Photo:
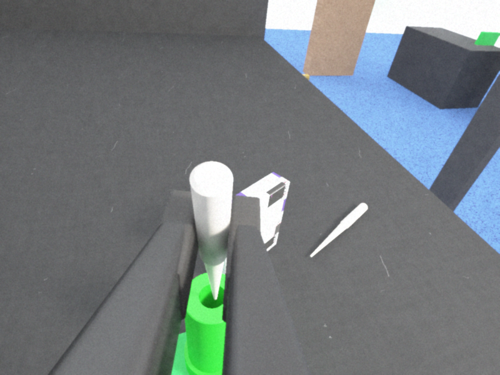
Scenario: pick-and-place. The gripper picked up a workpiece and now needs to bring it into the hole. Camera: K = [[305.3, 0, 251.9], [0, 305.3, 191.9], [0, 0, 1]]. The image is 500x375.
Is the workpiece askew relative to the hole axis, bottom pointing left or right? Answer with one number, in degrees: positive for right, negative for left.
1
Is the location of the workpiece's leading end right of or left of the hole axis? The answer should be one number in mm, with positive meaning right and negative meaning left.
1.2
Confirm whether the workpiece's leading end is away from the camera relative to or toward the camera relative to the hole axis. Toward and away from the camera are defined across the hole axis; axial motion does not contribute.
Toward
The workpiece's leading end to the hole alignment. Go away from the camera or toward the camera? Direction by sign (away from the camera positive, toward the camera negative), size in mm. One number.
1.9
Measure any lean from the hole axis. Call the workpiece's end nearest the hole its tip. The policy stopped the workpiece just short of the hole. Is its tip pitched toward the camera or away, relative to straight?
Its tip is pitched away from the camera.
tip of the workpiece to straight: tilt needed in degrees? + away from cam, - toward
-17°
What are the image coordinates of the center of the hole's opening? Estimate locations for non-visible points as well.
(212, 296)
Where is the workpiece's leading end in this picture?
(215, 298)
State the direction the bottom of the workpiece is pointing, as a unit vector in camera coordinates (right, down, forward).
[-0.09, 0.54, 0.84]
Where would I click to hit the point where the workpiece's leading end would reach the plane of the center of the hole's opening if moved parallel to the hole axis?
(215, 299)
